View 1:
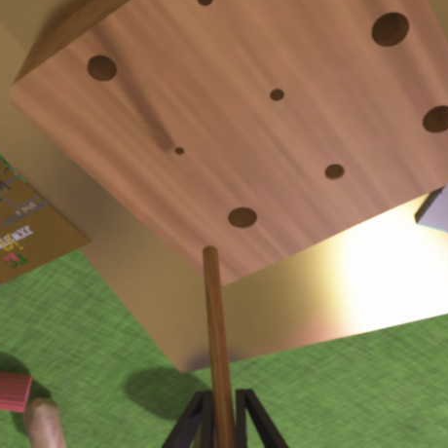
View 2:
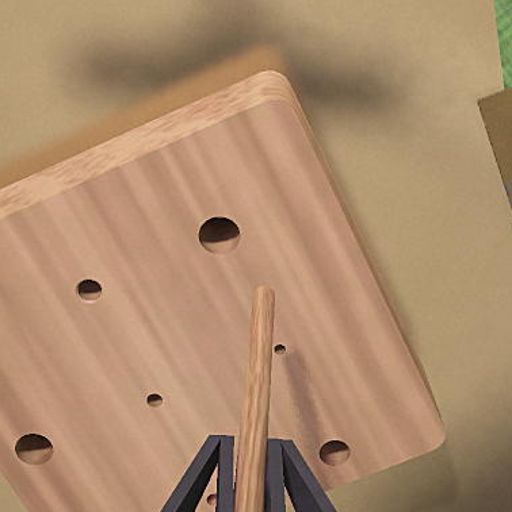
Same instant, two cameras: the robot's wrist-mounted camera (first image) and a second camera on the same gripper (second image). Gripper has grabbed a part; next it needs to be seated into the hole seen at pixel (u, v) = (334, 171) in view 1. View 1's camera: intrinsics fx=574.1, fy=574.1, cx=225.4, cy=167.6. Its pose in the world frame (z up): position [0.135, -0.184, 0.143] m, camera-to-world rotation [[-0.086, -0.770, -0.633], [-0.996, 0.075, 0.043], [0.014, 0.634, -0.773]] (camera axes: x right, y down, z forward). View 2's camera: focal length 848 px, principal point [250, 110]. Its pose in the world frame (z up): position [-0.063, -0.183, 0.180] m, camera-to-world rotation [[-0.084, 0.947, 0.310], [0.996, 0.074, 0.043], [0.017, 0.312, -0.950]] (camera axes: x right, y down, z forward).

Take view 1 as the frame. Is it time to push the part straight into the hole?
No. Tilt the part's back end 4 degrees left, pivoting on its tip. Shift the part 36.0 mm right and 9.4 mm toward the camera. Then push it straight in.
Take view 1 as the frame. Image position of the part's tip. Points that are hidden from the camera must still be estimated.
[209, 250]
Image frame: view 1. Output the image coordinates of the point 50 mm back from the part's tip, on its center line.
[225, 433]
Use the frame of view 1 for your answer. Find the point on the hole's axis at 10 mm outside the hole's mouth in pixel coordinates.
[340, 196]
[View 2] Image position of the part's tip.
[264, 294]
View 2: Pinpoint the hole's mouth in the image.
[89, 291]
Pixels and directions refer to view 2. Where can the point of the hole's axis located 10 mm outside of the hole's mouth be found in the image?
[81, 317]
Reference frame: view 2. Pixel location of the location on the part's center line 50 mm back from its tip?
[249, 485]
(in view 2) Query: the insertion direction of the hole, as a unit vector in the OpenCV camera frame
[-0.02, -0.31, 0.95]
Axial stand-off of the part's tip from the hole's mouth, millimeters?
15.7 mm
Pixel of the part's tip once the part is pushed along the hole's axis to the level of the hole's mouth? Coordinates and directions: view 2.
[261, 255]
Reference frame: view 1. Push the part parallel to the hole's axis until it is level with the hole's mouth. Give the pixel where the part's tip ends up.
[210, 210]
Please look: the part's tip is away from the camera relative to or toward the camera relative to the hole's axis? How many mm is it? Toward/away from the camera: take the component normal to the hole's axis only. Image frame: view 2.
toward, 13.3 mm
